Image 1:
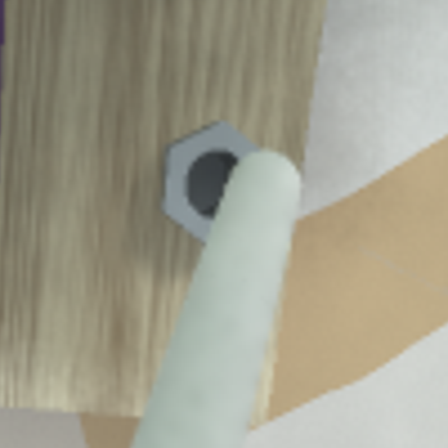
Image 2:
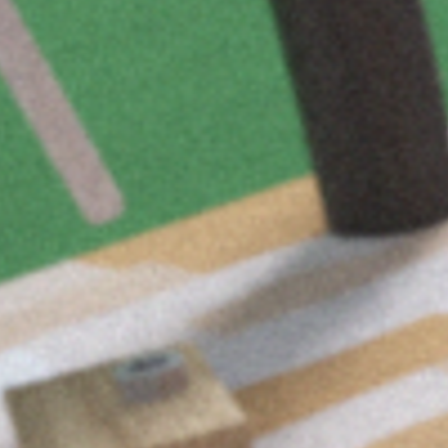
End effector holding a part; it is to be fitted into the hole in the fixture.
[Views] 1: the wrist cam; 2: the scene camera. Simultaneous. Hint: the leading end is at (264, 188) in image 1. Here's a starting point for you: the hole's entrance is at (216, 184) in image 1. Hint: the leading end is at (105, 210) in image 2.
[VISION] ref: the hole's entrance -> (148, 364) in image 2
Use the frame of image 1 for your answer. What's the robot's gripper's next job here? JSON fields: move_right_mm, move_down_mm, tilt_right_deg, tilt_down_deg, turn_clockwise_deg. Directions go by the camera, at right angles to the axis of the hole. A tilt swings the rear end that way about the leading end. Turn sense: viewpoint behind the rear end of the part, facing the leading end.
{"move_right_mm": 0.0, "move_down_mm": 1.4, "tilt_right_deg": 16, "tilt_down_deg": -15, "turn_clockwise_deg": 0}
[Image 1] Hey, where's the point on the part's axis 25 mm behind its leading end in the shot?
(247, 248)
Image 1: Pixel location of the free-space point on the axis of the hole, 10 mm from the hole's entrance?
(225, 187)
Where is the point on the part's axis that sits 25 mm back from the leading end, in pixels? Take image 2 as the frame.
(63, 137)
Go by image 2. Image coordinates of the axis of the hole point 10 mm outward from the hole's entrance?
(139, 331)
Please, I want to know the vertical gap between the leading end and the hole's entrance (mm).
45.7
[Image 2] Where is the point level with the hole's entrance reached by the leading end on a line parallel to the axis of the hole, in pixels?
(147, 363)
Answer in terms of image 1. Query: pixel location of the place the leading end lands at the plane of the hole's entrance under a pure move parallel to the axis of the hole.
(217, 176)
